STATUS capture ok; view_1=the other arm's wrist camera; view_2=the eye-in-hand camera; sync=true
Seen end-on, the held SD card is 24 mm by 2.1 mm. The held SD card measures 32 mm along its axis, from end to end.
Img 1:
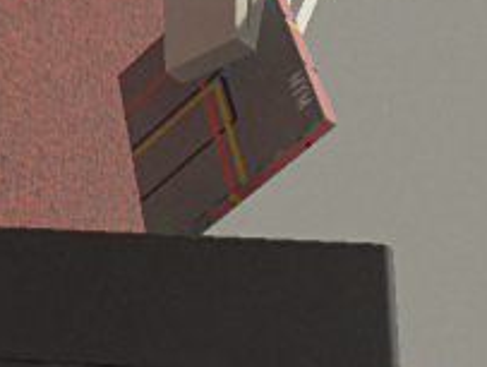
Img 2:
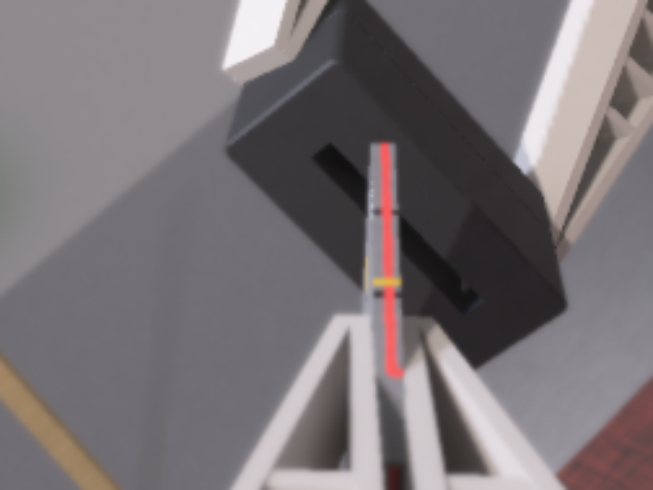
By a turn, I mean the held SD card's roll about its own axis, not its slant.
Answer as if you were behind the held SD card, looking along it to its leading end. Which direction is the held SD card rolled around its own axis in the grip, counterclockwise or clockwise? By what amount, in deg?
0°
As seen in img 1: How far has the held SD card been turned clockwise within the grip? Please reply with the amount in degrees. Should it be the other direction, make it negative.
0
